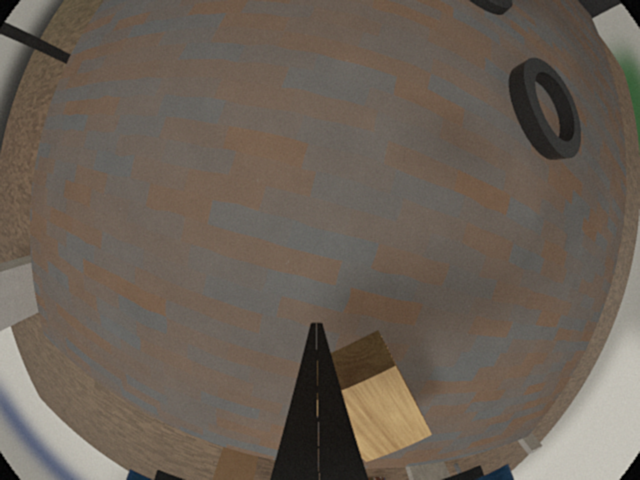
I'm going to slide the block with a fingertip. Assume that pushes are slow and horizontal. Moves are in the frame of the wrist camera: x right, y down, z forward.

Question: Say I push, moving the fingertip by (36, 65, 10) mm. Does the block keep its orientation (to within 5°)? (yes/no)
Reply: yes
